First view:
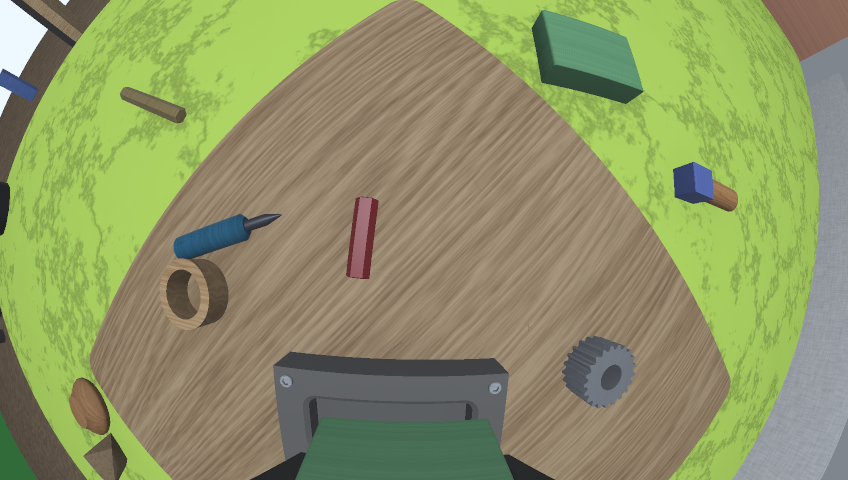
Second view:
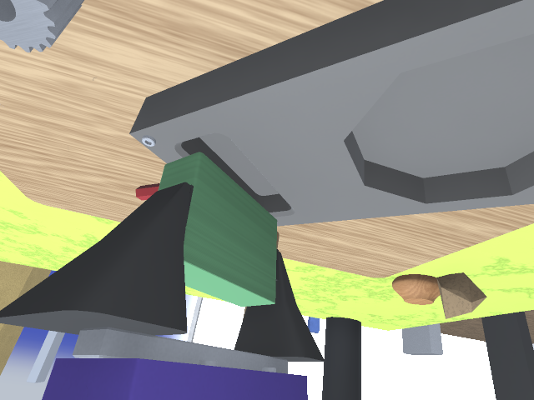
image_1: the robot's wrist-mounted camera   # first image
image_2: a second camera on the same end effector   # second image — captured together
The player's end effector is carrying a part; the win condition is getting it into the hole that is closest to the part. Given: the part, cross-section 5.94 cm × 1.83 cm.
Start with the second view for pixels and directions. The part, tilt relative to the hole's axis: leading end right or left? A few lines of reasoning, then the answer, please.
Leading end at [228, 196]
30 mm back along its center line: [220, 262]
If it were straight, that would be at [212, 263]
The difference has a component of 7.5 px right
At about 2.6 px/mm, that's 7.5 / 2.6 = 2.9 mm
Its back end leans asin(2.9 / 30) = 6° that way, so its leading end points left
So: Left
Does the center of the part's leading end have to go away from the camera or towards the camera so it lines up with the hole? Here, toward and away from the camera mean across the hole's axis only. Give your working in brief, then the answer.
The second view: leading end at [228, 196], hole at [242, 184]
The first view: leading end at [404, 440], hole at [390, 430]
Let g be the gap along the axis, d the offset away from the second view's camera, and s the offset to the right in the second view
s ≈ -4.8 mm
In the second view it looks 6.3 mm out along the axis: 0.86 g + 0.5 d + 0.01 s = 6.3
In the first view it looks 3.3 mm out along the axis: 0.53 g - 0.51 d + 0.68 s = 3.3
Solving: g = 9.3 mm, d = -3.2 mm
So: Away
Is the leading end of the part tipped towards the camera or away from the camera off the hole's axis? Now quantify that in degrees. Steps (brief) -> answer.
If it were straight, the part would be seen about 63° from end-on
It's seen about 59° from end-on
Its back end leans 63 - 59 = 4° towards the camera, so its leading end points away from the camera
So: Away, 4 deg
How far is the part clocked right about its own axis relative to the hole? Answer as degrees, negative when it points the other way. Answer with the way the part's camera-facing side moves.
-1
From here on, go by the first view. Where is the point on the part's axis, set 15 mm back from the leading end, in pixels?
[404, 468]
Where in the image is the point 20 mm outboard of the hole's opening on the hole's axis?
[388, 460]
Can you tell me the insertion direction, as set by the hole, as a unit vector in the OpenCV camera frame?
[-0.07, 0.07, 1.00]
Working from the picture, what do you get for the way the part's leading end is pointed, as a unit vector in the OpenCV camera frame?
[-0.05, -0.05, 1.00]
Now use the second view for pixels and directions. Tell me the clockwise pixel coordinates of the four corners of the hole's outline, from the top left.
[175, 147], [221, 134], [293, 213], [255, 217]
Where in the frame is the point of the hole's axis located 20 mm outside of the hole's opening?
[233, 223]
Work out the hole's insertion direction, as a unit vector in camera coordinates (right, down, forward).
[0.14, -0.87, 0.47]
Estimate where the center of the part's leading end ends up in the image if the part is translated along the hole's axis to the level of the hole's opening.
[232, 178]
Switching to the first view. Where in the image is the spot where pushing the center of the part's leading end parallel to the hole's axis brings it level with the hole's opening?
[404, 427]
